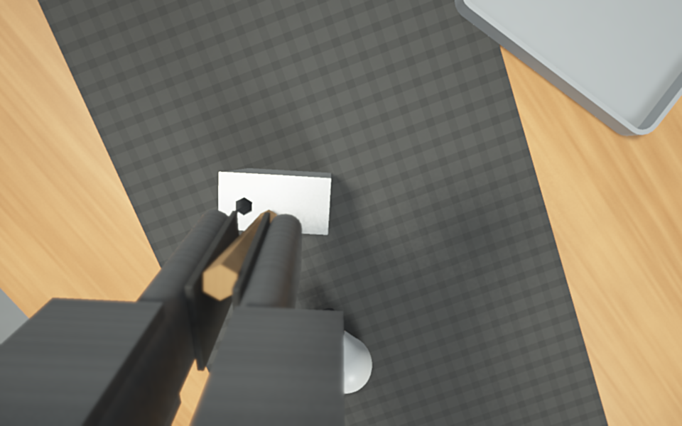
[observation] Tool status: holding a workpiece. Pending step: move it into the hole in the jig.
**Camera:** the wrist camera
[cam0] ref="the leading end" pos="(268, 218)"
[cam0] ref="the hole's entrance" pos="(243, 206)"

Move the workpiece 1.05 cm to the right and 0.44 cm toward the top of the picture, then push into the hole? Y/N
No. That move goes the wrong way. Swing the workpiece's tail end 3° to the left, pivoting on its leading end. Shift the workpiece 1.05 cm to the left and 0.44 cm toward the top of the picture. Then push it straight in.
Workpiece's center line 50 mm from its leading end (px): (244, 250)
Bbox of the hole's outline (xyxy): [235, 197, 252, 215]
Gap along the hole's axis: 0.32 cm
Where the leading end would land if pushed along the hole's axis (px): (269, 216)
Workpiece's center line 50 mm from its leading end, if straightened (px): (235, 249)
